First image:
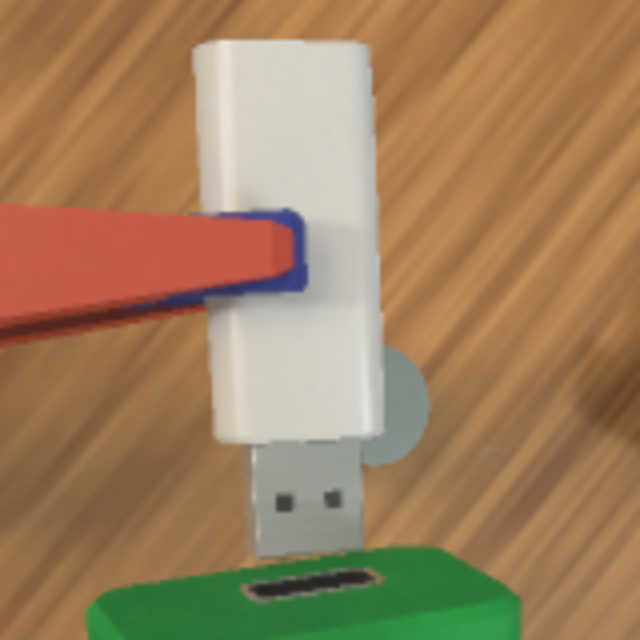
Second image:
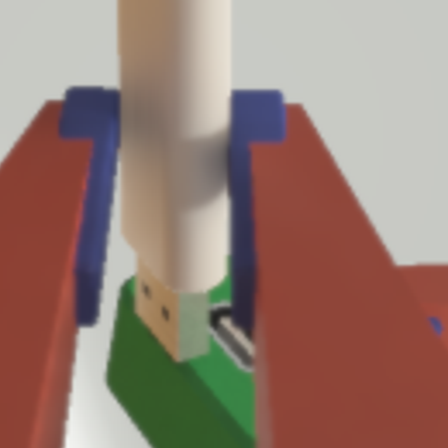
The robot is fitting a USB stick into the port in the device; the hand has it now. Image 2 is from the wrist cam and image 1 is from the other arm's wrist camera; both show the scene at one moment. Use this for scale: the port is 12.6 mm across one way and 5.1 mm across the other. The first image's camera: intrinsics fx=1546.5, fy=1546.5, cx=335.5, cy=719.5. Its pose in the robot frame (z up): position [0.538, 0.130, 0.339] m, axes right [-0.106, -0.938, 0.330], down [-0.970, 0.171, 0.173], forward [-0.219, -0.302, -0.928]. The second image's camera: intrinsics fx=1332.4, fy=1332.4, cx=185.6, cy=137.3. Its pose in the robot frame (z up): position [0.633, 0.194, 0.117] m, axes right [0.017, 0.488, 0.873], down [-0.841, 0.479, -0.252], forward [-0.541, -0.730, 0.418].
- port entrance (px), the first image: [312, 584]
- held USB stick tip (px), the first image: [306, 553]
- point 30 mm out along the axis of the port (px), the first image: [294, 279]
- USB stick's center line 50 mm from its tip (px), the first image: [282, 53]
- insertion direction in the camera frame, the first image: [0.05, 0.93, 0.37]
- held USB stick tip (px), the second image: [171, 332]
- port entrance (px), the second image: [238, 336]
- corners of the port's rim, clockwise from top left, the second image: [197, 311], [229, 305], [280, 361], [247, 369]
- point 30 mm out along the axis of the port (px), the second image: [282, 136]
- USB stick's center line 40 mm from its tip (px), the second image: [172, 51]
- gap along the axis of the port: 0.7 mm
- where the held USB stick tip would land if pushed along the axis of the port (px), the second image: [170, 337]
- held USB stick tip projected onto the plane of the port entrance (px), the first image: [306, 559]

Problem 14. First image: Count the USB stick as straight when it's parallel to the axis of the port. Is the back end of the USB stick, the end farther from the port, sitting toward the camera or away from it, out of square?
Away from it

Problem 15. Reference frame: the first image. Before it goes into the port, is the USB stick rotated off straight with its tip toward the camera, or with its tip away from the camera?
It's rotated with its tip toward the camera.

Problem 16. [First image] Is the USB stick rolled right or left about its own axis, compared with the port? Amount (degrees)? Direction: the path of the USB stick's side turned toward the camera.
left, 3°

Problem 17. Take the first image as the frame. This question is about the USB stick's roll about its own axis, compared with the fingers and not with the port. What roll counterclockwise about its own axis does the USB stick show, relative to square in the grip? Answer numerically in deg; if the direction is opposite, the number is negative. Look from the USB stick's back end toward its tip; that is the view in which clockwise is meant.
28

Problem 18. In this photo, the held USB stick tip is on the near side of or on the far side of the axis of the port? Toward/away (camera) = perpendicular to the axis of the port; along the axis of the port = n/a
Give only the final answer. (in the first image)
far side

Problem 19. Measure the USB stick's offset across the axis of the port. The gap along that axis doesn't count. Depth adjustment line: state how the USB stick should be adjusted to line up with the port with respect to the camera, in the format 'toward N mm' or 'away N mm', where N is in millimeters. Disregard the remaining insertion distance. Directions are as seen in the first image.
toward 9.2 mm

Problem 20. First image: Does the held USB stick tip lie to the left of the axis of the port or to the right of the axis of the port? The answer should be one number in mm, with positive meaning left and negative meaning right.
0.4

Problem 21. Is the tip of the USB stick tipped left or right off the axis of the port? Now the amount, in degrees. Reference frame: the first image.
left, 1°
